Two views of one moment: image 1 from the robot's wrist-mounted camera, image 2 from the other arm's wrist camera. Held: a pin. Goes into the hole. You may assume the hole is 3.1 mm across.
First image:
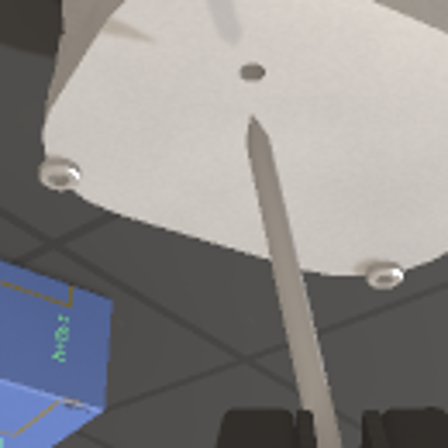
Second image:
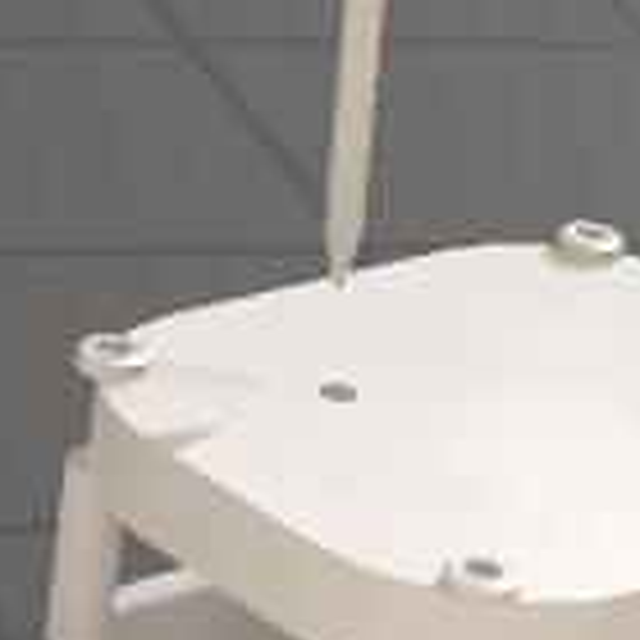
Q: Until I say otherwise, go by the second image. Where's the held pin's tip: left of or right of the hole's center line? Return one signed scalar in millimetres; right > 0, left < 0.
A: -1.2
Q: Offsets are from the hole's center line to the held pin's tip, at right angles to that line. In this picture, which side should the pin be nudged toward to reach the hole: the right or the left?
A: It should be nudged toward the right.
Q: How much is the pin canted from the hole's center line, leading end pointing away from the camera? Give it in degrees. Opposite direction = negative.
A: -10
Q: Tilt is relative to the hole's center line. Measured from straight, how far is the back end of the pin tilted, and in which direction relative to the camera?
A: 10°, away from the camera
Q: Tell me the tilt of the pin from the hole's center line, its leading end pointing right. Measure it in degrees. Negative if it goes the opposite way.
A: 4
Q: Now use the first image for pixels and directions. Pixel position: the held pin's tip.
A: [252, 116]
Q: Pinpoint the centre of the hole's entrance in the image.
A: [252, 72]
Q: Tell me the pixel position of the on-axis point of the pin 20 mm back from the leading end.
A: [283, 253]
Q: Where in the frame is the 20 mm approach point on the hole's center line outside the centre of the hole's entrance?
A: [252, 213]
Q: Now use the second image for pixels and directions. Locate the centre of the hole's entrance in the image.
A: [337, 392]
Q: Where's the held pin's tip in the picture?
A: [337, 289]
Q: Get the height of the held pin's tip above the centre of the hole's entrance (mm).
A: 7.7
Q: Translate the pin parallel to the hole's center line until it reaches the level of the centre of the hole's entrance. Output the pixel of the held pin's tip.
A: [321, 388]
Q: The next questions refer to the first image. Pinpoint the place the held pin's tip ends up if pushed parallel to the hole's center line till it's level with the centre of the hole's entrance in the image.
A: [252, 65]
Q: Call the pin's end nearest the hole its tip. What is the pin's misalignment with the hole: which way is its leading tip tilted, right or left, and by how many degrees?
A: Left, 9 degrees
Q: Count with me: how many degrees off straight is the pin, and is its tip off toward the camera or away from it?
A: 7 degrees, away from the camera.
